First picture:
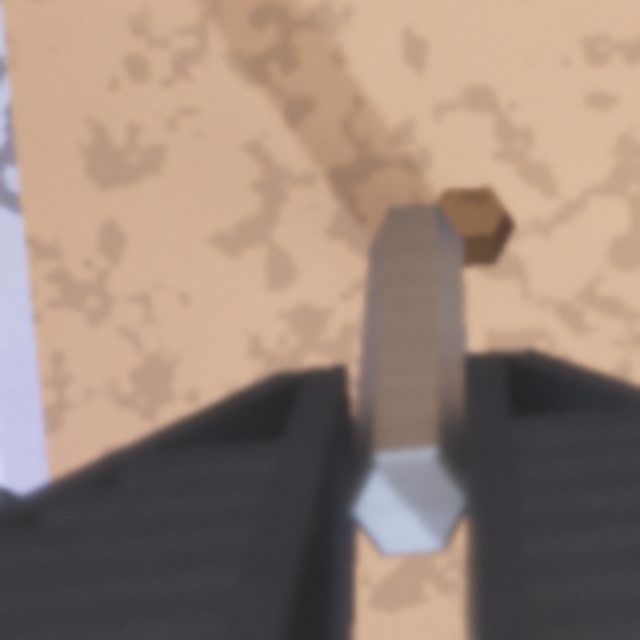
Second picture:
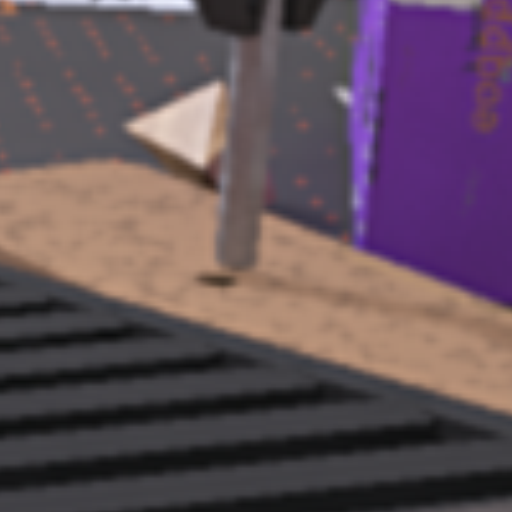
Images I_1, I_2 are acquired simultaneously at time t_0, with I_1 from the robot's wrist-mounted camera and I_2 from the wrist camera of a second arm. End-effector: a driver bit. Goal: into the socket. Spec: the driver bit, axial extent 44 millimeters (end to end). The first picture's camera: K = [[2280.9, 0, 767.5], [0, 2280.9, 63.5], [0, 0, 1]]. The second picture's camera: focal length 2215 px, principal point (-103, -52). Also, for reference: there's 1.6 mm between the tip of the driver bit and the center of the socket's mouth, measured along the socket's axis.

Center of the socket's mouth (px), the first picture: (469, 227)
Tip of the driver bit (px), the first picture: (416, 241)
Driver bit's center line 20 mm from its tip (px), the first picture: (413, 340)
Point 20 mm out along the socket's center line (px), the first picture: (474, 322)
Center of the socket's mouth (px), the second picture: (216, 280)
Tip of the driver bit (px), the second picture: (235, 265)
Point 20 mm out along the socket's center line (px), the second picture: (229, 140)
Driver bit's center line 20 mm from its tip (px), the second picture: (248, 126)
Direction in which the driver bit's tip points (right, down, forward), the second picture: [-0.06, 0.98, 0.18]
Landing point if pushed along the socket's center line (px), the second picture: (234, 276)
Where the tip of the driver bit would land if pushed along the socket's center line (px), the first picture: (416, 234)

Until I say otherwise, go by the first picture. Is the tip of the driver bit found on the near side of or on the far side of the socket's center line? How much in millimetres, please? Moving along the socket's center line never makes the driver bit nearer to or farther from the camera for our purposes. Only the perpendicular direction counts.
Far side, 0.4 mm

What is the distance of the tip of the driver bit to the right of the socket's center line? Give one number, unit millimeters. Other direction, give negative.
-3.6

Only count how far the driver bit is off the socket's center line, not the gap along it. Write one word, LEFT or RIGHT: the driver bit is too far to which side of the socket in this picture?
LEFT
